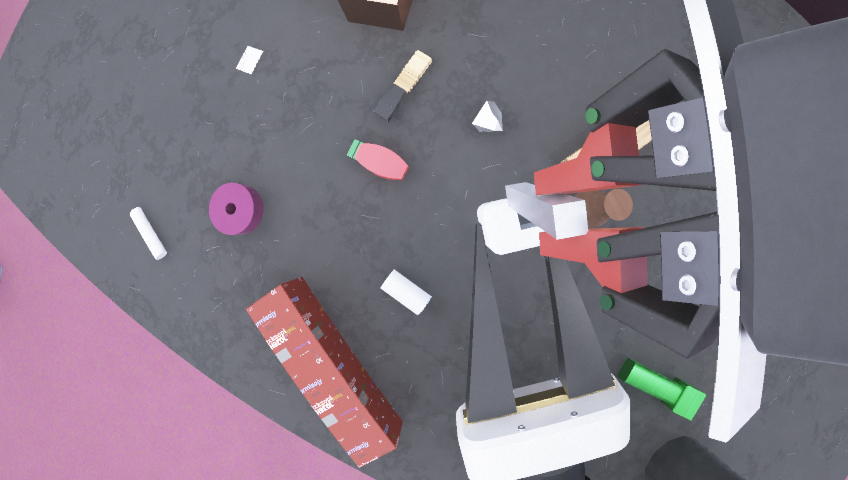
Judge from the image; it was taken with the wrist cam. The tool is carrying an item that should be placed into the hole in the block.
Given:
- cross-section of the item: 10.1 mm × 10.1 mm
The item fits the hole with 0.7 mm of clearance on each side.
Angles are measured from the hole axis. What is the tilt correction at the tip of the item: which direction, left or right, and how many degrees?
Right, 1.7°

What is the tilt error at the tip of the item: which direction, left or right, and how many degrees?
Left, 1.7°

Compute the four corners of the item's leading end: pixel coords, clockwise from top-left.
(505, 185), (525, 182), (528, 203), (508, 206)

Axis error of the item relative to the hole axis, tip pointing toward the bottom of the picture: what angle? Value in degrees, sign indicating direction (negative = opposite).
-6.7

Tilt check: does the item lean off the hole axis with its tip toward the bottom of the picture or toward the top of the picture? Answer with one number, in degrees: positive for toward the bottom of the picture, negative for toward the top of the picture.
-6.7

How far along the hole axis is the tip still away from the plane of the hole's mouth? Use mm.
Hard to tell when looking along the axis: probably 1 to 23 mm. A side view would help.

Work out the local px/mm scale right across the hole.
2.0

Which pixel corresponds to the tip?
(516, 194)

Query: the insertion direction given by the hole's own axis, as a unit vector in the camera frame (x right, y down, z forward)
[0.05, -0.07, 1.00]

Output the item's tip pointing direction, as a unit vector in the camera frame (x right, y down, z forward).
[0.02, -0.19, 0.98]

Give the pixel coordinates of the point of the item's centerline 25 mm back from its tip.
(528, 199)

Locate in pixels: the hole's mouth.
(529, 216)

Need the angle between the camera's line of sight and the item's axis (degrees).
12.2°

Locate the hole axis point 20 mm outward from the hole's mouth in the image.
(538, 217)

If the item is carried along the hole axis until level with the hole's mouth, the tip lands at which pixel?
(514, 194)

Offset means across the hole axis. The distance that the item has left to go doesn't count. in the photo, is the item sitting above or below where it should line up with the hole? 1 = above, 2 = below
1

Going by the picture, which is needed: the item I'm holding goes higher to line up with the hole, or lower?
lower

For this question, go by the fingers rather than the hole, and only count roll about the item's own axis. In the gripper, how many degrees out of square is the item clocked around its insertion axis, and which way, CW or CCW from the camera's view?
5.2° CCW

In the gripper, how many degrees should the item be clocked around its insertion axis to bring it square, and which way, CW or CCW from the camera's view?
5.2° CW

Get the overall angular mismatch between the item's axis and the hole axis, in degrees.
7.0°
